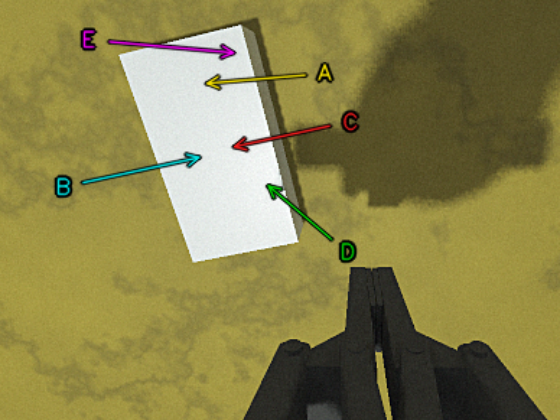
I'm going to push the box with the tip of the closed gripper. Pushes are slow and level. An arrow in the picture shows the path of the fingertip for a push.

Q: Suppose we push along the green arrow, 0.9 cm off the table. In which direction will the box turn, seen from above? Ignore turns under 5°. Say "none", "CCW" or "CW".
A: CW
